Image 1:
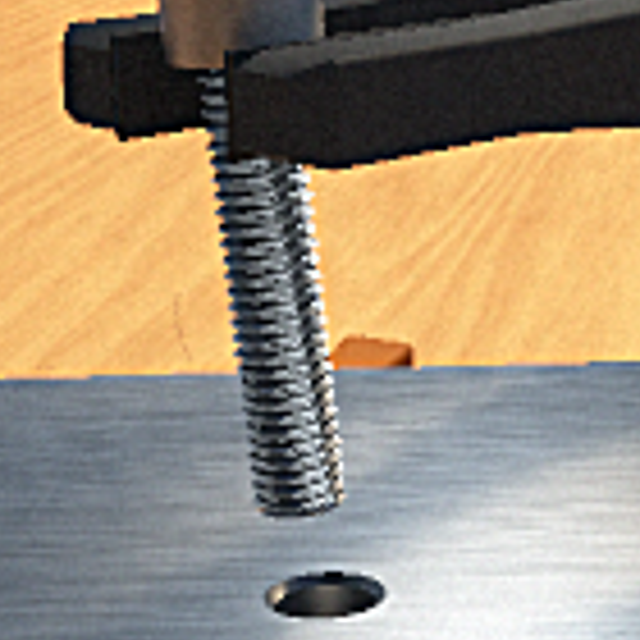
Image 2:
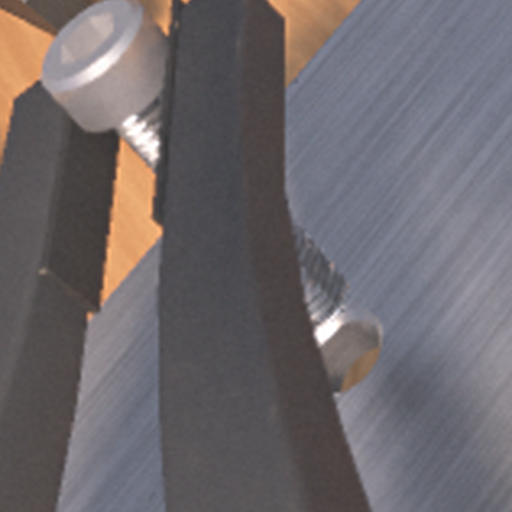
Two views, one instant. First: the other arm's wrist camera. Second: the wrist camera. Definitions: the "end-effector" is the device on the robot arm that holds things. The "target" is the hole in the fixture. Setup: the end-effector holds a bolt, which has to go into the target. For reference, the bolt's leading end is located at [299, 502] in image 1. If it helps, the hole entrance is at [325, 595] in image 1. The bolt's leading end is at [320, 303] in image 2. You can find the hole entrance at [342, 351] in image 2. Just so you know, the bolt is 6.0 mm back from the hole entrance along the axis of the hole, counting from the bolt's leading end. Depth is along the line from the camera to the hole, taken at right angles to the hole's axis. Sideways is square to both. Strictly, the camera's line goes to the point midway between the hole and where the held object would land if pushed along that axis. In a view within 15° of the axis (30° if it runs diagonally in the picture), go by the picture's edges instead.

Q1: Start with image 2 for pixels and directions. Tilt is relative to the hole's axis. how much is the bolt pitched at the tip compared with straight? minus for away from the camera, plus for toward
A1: +2°
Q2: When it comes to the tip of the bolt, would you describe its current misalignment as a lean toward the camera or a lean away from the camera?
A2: Toward
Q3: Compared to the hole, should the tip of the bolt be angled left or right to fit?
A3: Right.
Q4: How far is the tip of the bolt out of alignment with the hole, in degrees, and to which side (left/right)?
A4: 3 degrees, left
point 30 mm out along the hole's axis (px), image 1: [294, 114]
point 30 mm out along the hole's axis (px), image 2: [128, 136]
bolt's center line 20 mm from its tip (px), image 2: [183, 147]
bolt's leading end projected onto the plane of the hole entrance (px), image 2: [359, 343]
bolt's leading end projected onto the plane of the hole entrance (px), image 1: [305, 589]
